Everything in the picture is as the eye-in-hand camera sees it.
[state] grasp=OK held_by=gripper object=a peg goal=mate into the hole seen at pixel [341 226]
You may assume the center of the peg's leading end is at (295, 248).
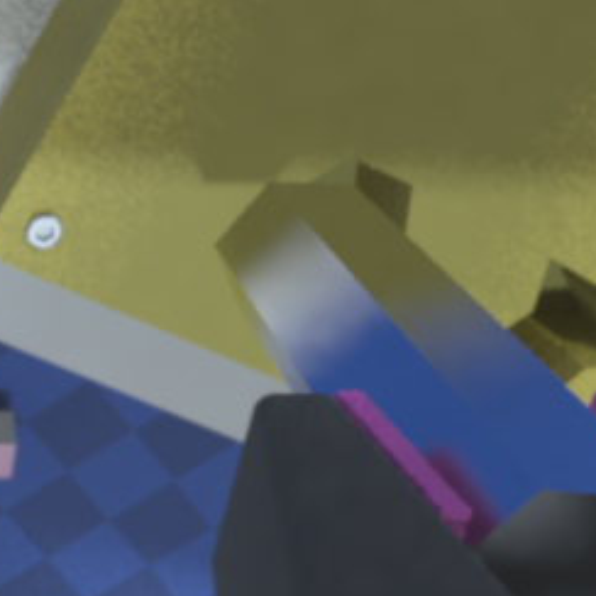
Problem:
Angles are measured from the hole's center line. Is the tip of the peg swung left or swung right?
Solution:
It's swung right.
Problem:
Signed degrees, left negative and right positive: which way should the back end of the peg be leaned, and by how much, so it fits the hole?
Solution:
+5°
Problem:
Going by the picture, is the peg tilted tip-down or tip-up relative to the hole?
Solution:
tip-down
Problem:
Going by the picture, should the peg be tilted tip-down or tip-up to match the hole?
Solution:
tip-up
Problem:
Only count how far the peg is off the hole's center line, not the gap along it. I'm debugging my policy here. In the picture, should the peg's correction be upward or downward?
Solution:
Downward
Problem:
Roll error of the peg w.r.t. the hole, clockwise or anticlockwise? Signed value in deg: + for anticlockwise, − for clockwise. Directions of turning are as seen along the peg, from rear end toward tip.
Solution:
+22
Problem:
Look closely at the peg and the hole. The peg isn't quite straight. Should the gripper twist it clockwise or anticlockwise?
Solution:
clockwise
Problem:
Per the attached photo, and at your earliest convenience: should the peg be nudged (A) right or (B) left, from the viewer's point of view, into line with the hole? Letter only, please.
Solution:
A
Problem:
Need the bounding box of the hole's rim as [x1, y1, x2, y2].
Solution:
[273, 160, 411, 289]
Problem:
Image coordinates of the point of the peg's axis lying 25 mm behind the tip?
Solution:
(380, 353)
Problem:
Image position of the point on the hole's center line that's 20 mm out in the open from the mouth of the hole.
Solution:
(417, 298)
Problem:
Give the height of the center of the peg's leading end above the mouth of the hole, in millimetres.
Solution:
21.7
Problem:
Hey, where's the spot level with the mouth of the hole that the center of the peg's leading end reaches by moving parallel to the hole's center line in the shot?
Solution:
(227, 176)
